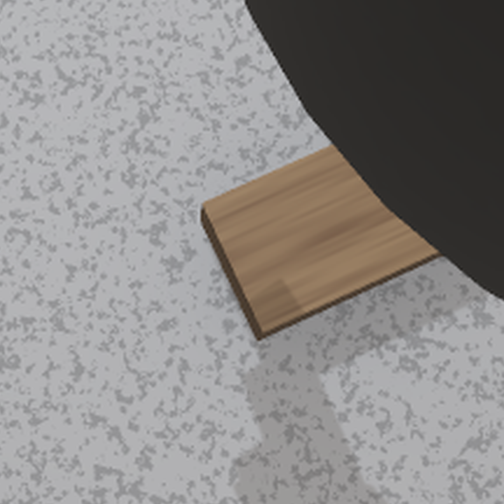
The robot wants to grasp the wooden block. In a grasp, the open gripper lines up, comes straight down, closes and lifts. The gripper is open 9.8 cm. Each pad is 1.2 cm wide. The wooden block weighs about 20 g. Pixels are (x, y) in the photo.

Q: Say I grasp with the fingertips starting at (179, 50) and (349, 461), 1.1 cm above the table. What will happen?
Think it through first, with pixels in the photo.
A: Way in: clear.
The fingers overlap it by 0.9 cm from their tips.
Width at the pads: 3.0 cm
Once gripped, the pads press on it head-on.
Weight: about 20 g
Center of mass: (343, 222), 1.9 cm horizontally from the middle of where it's gripped
The pads can hold that.
Answer: It's held firmly, and lifts cleanly.
